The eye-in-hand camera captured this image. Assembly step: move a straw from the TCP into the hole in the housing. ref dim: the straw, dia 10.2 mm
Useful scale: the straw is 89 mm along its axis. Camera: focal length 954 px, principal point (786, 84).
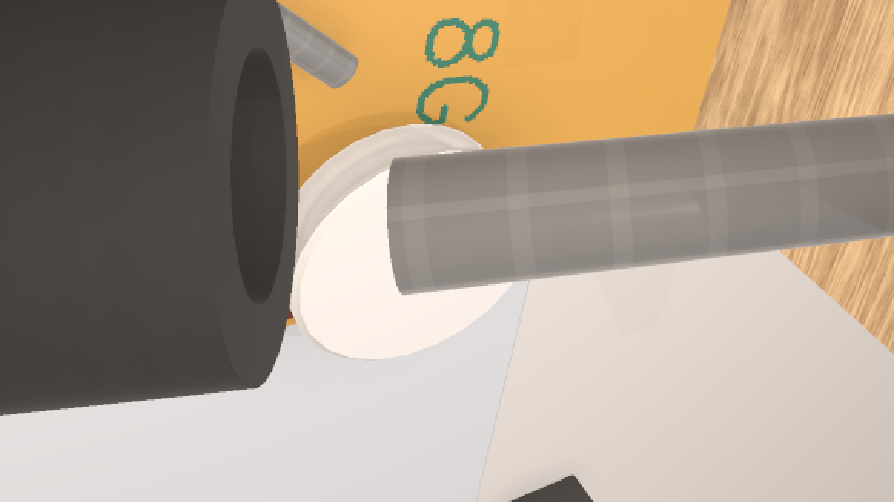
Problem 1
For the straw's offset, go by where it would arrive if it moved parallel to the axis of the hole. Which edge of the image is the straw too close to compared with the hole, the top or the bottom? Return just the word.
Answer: bottom
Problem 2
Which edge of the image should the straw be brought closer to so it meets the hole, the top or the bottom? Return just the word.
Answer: top
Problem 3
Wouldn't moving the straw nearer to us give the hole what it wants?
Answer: No
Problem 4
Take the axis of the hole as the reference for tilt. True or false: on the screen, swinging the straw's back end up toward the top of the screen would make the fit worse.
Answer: True
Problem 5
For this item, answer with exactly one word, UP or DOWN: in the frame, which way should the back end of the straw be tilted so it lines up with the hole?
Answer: DOWN
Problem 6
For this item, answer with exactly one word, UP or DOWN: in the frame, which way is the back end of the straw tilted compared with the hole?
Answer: UP
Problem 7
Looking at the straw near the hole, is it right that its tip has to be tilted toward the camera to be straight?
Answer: Yes
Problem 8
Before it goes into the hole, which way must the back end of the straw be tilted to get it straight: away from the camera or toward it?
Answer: The back end must be tilted 5° away from the camera.
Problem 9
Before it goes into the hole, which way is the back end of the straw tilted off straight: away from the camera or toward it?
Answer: The back end is tilted 5° toward the camera.
